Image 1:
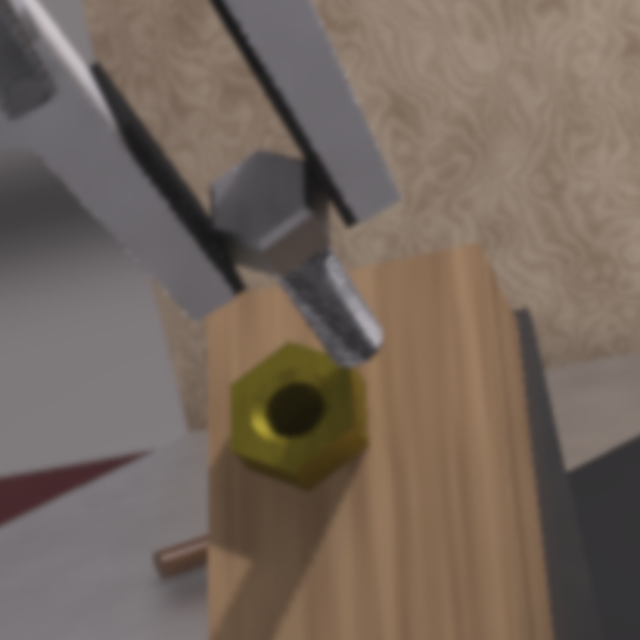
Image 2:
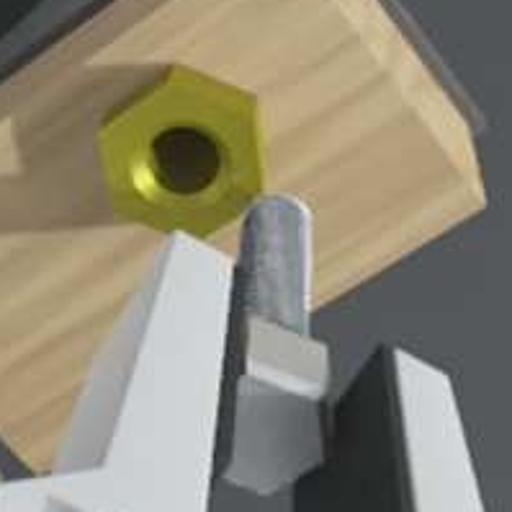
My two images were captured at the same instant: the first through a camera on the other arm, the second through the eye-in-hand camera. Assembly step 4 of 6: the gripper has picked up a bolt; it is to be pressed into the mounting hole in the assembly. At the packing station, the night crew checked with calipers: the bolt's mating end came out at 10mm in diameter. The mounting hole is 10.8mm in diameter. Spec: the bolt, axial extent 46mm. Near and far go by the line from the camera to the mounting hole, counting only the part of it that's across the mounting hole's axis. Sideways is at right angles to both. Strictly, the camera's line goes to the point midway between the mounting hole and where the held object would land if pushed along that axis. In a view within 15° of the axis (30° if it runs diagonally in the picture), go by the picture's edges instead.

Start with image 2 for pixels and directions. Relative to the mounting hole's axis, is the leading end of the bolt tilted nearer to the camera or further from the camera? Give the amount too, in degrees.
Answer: nearer, 1 degree
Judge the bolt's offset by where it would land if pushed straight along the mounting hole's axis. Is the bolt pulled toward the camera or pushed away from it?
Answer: pushed
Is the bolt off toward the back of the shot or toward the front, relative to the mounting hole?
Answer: Toward the back
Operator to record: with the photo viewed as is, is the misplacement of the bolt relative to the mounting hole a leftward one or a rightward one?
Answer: Rightward
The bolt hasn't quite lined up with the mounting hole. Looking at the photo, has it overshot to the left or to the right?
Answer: It has overshot to the right.
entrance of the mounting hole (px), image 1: (290, 405)
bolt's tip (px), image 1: (355, 342)
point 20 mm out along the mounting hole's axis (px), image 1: (246, 350)
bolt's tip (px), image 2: (277, 222)
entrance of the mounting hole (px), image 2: (181, 166)
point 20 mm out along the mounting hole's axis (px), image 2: (163, 234)
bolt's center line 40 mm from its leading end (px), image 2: (260, 399)
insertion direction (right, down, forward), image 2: [0.05, -0.40, 0.91]
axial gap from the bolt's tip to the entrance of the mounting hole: 4 mm
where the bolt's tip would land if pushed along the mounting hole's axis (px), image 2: (278, 209)
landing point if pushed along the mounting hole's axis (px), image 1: (363, 353)
